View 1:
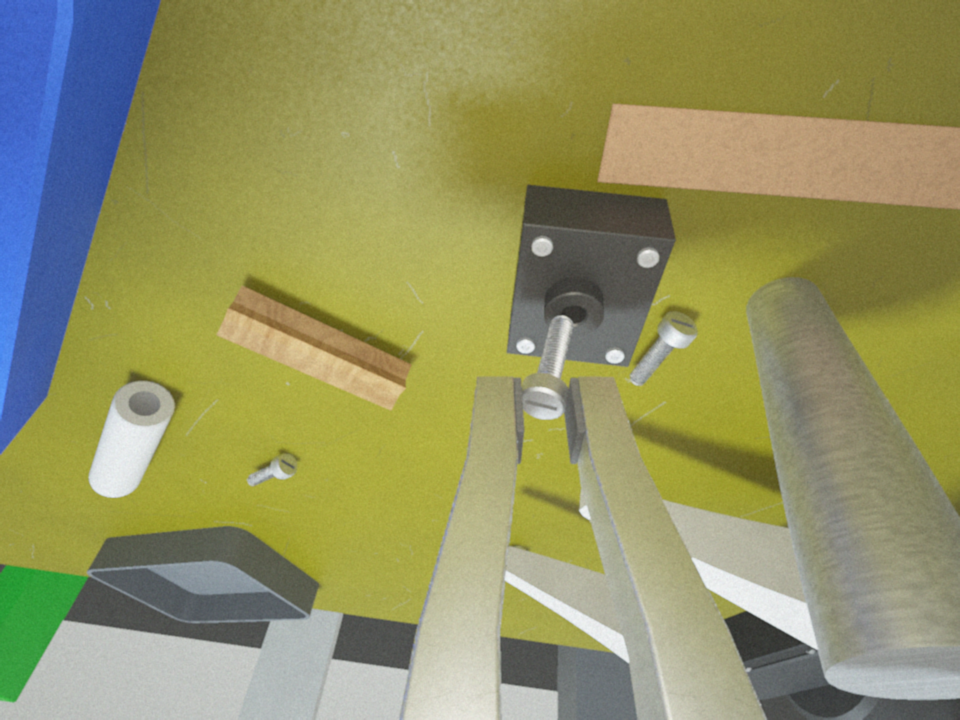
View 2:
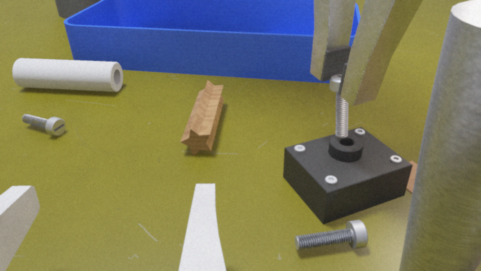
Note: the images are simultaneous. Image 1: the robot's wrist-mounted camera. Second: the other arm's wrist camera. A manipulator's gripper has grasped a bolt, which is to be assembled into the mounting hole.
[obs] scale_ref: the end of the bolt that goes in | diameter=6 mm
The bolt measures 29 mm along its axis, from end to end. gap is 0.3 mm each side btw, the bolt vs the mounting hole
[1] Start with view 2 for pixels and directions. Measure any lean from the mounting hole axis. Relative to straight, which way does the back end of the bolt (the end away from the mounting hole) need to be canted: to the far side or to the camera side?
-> Camera side

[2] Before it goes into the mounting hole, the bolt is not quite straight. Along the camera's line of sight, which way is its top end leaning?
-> Away from the camera

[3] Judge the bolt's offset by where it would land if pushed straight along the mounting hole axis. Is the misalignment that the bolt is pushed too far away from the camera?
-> Yes

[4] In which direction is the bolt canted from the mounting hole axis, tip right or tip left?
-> Right

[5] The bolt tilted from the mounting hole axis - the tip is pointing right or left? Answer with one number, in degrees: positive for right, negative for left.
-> 6.6
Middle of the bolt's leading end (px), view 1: (562, 323)
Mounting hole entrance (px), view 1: (573, 316)
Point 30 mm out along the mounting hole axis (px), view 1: (574, 403)
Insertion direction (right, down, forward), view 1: [0.10, -0.73, 0.68]
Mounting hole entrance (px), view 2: (346, 141)
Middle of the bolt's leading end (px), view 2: (341, 135)
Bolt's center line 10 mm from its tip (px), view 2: (341, 116)
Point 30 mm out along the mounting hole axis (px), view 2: (355, 85)
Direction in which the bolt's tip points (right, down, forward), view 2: [0.09, 0.91, 0.41]
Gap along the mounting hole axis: 0.22 cm
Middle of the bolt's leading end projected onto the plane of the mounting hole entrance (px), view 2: (341, 139)
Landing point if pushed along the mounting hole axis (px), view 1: (562, 318)
